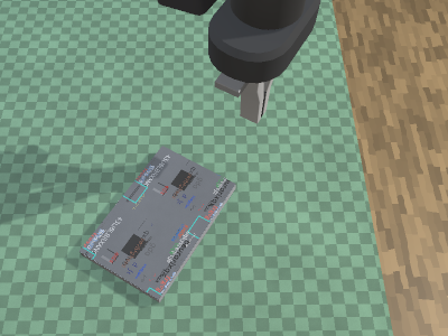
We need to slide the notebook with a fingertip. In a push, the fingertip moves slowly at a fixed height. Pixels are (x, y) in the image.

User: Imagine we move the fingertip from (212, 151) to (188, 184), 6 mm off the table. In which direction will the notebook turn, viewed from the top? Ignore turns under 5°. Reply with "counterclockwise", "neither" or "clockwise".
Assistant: neither
